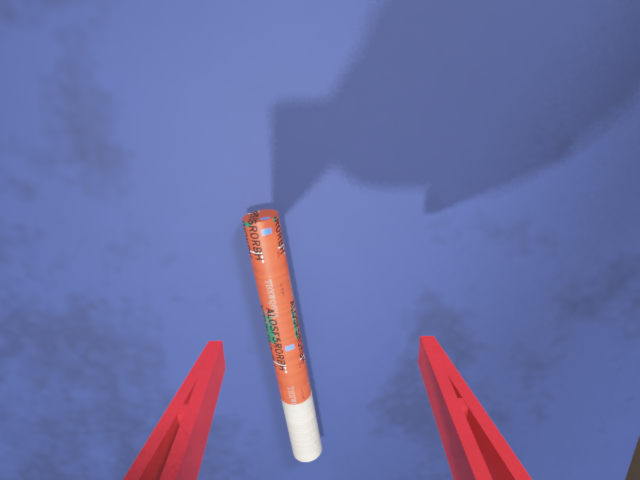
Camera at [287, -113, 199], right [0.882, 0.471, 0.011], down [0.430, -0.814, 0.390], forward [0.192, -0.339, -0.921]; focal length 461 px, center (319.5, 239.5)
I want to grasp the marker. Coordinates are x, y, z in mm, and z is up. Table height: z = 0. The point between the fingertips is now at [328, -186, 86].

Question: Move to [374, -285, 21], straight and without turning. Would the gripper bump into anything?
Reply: No
